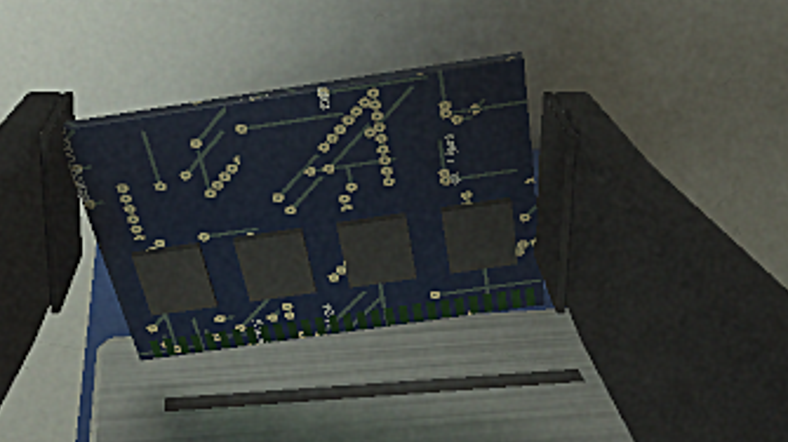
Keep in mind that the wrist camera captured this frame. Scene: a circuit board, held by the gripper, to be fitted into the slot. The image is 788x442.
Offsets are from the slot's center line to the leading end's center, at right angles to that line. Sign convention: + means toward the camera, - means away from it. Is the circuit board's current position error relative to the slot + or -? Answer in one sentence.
The error is -.

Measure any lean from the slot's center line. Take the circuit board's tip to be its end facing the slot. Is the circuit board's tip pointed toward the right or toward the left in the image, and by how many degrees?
Toward the right, 9°

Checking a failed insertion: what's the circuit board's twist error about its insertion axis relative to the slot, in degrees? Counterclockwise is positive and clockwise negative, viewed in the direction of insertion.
-7°

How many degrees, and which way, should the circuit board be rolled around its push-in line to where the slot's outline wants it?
7° counterclockwise.

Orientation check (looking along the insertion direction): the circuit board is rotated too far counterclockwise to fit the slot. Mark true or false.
False

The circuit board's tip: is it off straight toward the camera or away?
Away, by 19°.

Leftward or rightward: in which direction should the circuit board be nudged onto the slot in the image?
Rightward

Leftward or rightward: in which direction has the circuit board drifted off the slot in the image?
Leftward
